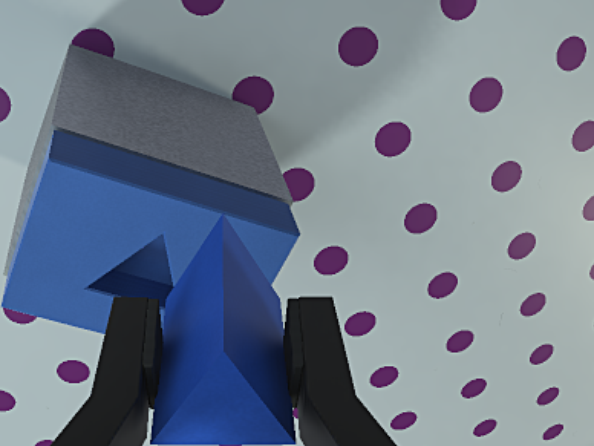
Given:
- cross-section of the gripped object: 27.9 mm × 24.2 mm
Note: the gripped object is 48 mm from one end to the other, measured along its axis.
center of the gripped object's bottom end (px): (223,271)
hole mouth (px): (142,279)
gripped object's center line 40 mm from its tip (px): (223,388)
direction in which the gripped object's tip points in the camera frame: [0.01, -0.44, 0.90]
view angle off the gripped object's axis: 34°
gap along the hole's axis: 41.2 mm
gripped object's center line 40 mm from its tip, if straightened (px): (249,395)
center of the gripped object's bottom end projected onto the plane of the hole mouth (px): (204,185)

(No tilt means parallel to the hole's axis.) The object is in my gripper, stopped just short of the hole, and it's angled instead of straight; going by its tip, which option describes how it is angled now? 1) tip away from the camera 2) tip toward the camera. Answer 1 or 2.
1

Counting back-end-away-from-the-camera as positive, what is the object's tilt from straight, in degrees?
-4 degrees

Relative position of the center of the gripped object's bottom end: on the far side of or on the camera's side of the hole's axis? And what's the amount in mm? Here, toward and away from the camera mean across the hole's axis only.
camera's side, 31.1 mm

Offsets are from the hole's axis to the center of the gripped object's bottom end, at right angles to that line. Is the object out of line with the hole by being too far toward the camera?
Yes

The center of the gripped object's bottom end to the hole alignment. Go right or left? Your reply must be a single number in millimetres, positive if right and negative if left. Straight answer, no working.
-21.8

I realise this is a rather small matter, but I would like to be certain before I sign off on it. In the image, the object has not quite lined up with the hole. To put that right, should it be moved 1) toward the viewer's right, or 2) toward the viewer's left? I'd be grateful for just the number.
2

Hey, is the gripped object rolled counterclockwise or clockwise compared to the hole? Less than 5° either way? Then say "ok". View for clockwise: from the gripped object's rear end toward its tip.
counterclockwise

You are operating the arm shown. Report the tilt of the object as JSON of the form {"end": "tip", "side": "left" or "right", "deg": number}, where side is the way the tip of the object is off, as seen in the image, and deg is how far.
{"end": "tip", "side": "right", "deg": 7}

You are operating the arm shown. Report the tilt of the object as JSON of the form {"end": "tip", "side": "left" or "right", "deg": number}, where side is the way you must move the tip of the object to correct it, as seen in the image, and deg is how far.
{"end": "tip", "side": "left", "deg": 7}
